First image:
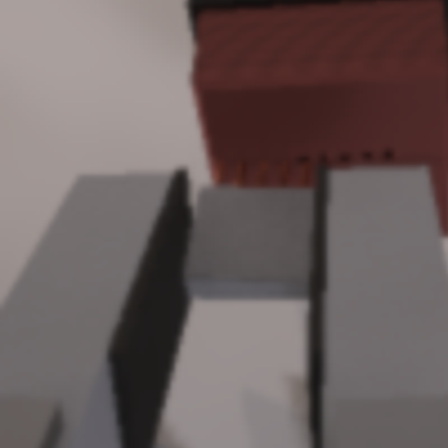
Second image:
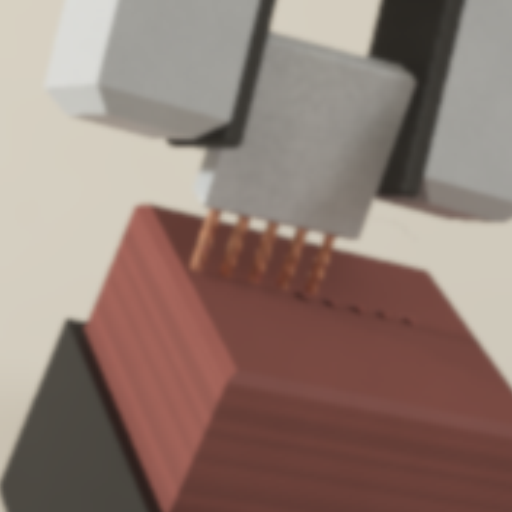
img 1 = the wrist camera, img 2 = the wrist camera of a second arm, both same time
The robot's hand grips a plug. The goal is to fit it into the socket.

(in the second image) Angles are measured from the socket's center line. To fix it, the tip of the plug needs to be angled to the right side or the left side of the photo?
It needs to be angled to the left side.
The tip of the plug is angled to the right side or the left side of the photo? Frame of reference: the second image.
It is angled to the right side.
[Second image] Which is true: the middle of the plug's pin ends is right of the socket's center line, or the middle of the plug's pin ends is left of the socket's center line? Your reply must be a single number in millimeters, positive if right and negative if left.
-8.7
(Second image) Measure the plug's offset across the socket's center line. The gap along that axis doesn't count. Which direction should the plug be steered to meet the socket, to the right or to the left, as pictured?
It should be steered to the right.
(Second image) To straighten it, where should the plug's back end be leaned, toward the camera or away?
It should be leaned toward the camera.
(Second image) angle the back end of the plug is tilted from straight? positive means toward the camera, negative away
-4°
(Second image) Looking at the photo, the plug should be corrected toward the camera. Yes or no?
No
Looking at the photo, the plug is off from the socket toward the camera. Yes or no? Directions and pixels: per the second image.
Yes
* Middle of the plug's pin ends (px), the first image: (264, 164)
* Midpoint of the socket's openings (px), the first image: (345, 158)
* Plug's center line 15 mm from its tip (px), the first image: (253, 254)
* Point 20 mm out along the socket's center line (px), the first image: (349, 292)
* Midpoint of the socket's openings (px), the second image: (356, 308)
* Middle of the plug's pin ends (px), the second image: (254, 280)
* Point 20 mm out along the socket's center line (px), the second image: (449, 102)
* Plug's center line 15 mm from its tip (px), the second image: (312, 113)
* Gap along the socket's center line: 0.4 mm
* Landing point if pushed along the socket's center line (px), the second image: (252, 284)
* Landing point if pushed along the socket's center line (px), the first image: (264, 162)
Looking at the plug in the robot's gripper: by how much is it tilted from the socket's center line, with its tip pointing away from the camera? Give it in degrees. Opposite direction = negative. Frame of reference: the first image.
5
